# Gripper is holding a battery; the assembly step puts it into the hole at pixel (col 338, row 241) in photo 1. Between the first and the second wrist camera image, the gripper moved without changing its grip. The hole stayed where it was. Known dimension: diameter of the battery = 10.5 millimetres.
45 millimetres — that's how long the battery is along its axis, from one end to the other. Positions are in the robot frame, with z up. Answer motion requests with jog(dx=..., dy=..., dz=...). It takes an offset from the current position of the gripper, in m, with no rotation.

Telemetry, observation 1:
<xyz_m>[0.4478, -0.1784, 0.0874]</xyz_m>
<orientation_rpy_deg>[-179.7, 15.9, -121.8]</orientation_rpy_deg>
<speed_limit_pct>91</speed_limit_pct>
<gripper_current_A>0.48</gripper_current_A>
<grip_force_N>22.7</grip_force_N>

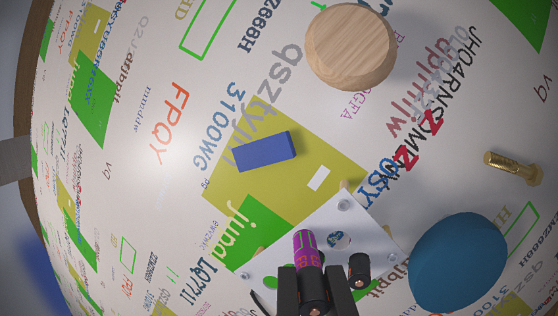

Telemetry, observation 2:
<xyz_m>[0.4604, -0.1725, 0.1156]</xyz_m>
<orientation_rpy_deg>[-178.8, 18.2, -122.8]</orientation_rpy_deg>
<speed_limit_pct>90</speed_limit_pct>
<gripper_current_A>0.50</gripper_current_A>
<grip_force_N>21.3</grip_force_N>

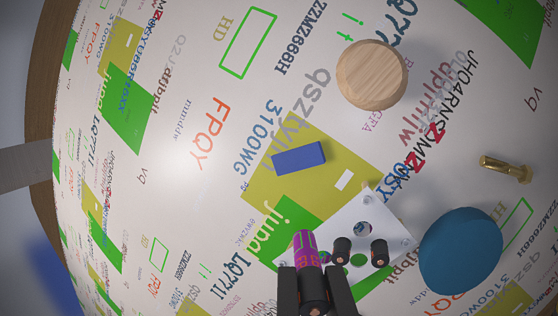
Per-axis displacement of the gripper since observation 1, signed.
[0.0126, 0.0059, 0.0282]
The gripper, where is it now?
[0.4604, -0.1725, 0.1156]
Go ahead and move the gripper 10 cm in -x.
jog(dx=-0.1000, dy=0.0000, dz=0.0000)
